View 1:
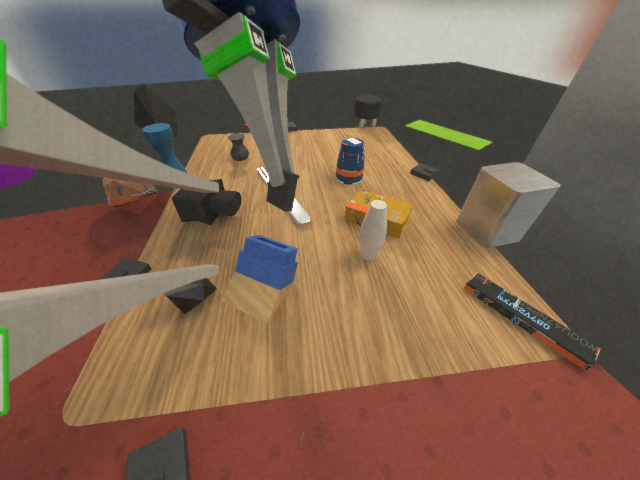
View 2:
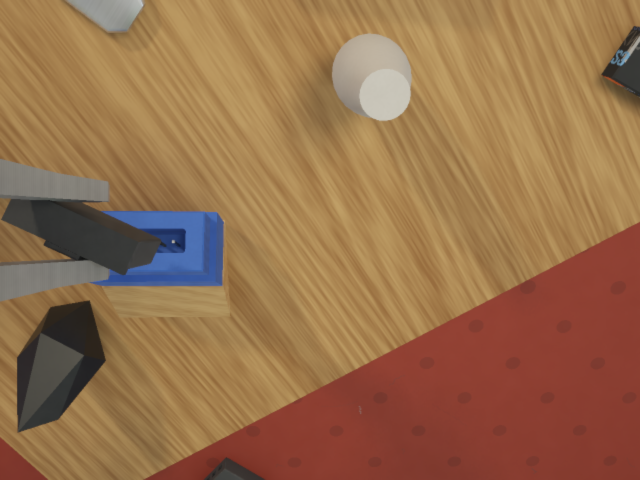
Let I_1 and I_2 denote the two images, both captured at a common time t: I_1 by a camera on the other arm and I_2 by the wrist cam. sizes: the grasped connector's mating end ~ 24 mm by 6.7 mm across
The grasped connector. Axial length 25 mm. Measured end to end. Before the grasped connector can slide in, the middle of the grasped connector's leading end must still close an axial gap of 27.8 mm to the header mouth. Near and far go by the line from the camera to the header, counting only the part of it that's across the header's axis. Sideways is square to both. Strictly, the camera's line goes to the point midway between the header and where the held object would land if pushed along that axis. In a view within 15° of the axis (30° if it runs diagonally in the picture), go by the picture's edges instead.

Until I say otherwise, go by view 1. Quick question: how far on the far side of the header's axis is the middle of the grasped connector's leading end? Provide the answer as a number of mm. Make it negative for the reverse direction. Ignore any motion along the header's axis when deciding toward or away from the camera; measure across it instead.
-1.6
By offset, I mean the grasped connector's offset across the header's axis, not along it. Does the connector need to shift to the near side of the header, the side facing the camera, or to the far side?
far
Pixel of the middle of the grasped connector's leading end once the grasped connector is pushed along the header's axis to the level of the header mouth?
[270, 243]
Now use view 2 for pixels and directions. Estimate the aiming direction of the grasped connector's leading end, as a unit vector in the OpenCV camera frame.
[-0.05, -0.01, 1.00]
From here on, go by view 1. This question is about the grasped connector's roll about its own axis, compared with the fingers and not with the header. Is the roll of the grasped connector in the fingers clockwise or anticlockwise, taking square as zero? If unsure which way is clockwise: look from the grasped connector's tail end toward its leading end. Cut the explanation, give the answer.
clockwise
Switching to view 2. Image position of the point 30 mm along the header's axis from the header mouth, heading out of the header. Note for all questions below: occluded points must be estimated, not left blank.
[108, 221]
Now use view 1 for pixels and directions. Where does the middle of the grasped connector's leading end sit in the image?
[278, 206]
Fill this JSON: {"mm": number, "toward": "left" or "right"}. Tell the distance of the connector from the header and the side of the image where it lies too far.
{"mm": 1.1, "toward": "left"}
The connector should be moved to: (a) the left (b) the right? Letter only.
b
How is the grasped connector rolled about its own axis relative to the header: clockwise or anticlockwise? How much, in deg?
25° clockwise
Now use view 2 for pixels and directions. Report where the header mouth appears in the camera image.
[142, 240]
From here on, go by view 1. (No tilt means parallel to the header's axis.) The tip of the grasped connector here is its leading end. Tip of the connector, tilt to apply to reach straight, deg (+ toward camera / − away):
9°
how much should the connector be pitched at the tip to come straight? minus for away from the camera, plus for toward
+9°
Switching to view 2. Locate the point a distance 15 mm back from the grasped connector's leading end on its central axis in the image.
[88, 230]
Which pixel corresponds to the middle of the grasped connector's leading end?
[109, 230]
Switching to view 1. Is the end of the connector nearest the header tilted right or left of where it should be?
right
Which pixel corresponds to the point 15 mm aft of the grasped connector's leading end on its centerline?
[281, 185]
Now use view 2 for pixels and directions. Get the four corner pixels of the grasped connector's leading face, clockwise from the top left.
[69, 196], [162, 239], [150, 265], [56, 222]
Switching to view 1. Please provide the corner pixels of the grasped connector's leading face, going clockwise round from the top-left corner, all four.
[265, 201], [273, 200], [292, 211], [284, 211]
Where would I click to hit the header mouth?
[272, 242]
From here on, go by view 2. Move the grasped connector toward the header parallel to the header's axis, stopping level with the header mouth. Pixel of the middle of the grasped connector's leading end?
[141, 247]
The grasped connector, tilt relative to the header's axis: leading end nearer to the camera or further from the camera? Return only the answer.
further
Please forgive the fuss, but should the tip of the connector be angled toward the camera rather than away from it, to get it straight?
Yes
